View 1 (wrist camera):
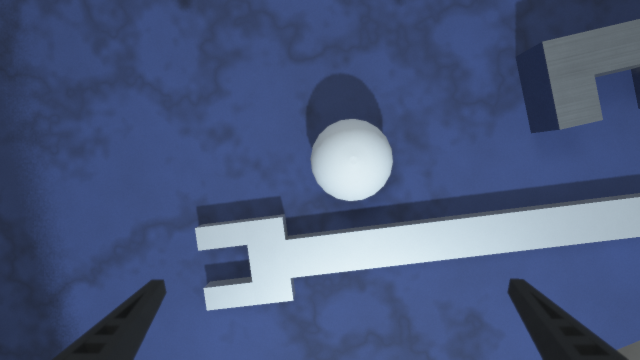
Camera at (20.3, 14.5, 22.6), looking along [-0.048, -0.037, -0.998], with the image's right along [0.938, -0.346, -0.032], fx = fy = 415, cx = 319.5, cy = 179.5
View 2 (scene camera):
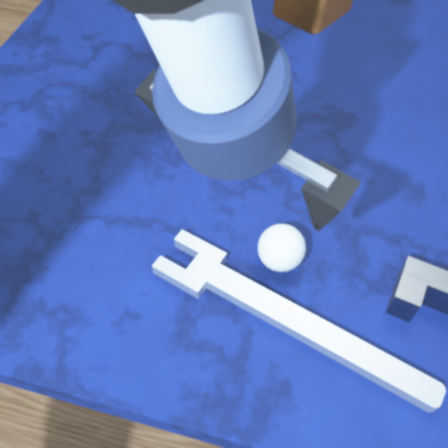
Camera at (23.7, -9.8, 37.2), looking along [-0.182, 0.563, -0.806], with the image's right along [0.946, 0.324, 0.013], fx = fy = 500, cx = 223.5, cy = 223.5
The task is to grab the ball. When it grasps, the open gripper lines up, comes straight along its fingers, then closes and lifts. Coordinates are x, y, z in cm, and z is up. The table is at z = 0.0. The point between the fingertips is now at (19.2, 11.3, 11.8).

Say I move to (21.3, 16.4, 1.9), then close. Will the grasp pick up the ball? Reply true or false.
false

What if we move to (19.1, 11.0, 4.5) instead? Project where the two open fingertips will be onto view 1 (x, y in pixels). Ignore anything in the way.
(231, 243) and (438, 242)

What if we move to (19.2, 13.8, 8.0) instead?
(182, 188) and (439, 185)

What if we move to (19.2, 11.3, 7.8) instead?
(209, 253) and (462, 252)

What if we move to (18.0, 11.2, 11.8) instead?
(126, 306) and (467, 306)

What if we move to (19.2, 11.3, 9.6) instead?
(193, 264) and (480, 264)
